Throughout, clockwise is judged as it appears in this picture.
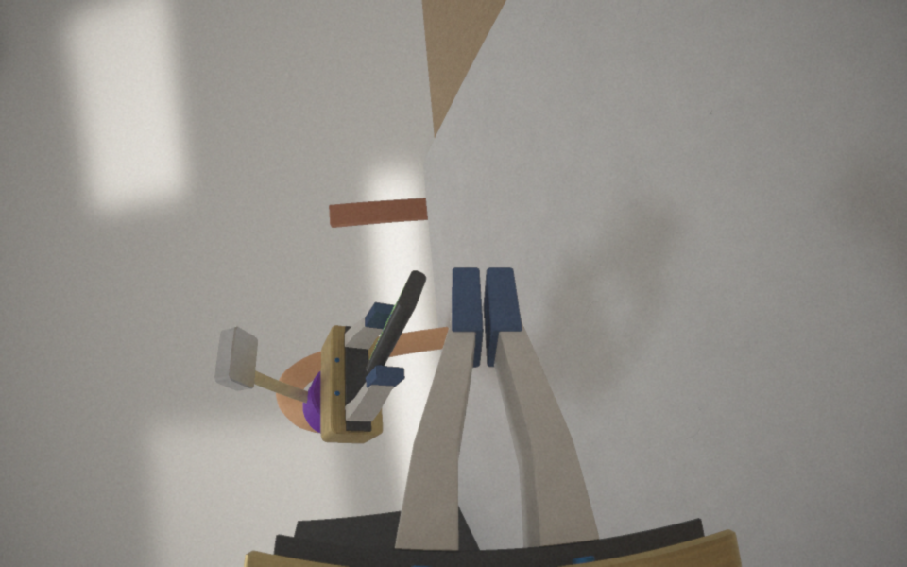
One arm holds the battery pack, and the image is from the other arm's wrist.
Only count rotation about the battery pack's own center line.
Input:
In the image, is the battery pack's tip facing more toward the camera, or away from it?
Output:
toward
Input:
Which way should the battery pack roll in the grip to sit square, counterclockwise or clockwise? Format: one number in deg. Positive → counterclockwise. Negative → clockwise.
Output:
25
